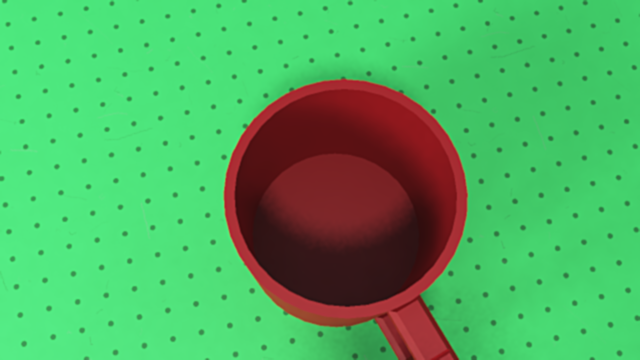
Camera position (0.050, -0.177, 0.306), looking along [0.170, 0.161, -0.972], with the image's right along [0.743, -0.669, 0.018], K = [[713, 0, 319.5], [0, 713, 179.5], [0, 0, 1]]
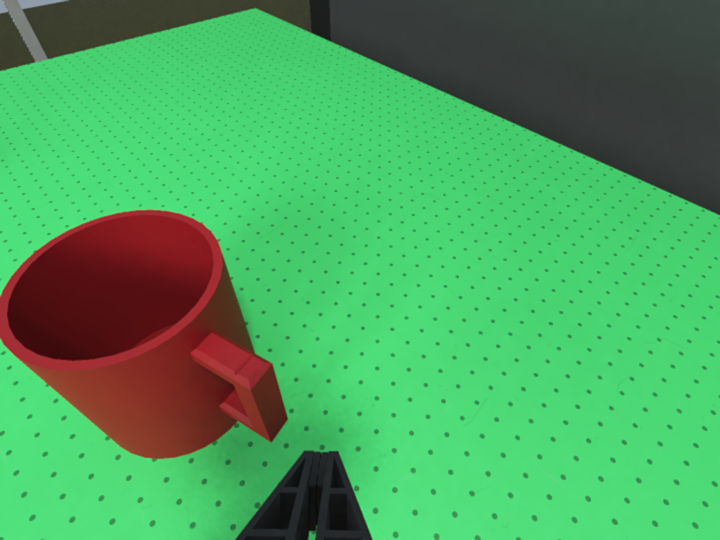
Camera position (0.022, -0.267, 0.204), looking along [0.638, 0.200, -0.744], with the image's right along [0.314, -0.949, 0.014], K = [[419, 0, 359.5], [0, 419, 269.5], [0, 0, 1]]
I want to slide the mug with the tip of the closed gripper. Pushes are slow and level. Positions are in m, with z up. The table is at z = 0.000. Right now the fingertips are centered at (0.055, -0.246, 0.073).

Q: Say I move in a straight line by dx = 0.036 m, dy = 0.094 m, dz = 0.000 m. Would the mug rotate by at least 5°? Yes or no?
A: No

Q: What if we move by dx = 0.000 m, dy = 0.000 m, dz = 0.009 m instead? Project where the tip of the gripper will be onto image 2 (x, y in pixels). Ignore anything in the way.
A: (319, 462)

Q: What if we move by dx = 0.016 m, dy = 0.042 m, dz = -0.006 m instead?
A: (225, 389)
